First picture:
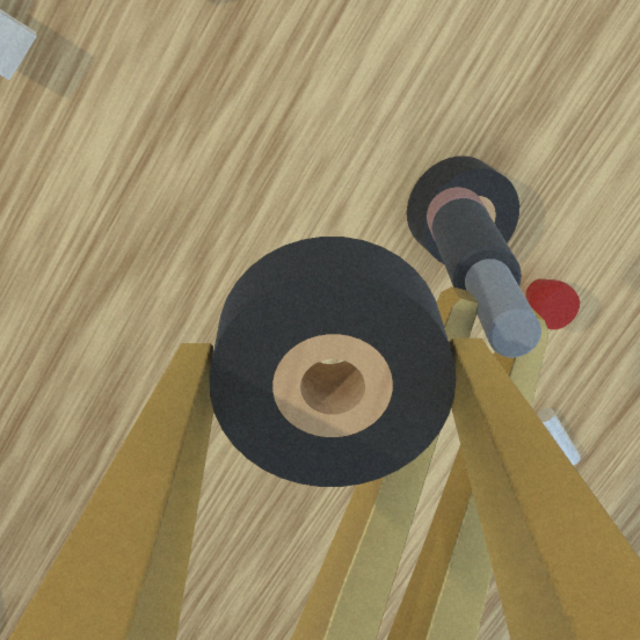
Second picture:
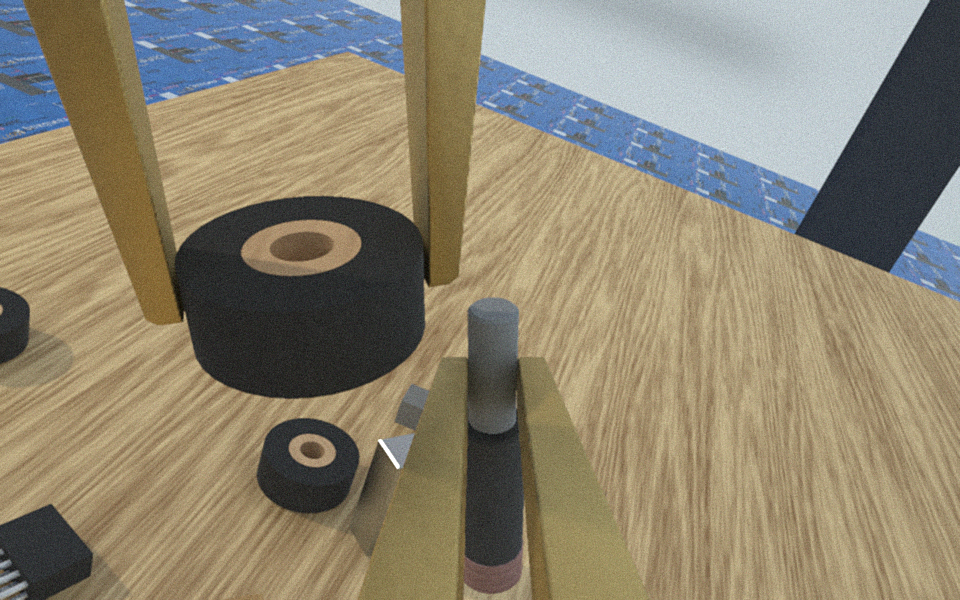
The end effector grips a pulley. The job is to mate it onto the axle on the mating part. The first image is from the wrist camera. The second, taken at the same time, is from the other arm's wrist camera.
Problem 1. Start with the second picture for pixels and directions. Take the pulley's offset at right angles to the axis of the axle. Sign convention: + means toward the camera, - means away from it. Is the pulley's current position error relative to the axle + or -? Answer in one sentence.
The error is +.

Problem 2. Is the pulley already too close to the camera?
Yes

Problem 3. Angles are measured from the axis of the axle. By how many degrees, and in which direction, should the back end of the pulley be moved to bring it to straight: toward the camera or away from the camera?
2°, away from the camera

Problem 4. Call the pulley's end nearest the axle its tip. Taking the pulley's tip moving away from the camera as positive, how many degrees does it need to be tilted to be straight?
-2°

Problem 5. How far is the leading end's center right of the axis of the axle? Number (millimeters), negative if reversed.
-32.6
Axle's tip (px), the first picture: [515, 335]
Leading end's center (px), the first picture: [330, 338]
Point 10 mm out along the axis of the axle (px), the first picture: [528, 360]
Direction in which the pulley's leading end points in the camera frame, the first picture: [-0.02, -0.43, 0.90]
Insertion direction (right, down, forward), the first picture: [-0.01, -0.39, 0.92]
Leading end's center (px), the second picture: [312, 329]
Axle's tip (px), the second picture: [493, 308]
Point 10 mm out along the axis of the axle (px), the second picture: [493, 260]
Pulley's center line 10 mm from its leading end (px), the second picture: [306, 280]
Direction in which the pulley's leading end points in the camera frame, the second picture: [-0.01, 0.85, 0.53]
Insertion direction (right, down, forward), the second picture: [0.00, 0.87, 0.50]
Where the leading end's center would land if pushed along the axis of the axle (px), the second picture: [313, 334]
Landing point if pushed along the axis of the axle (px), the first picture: [330, 336]
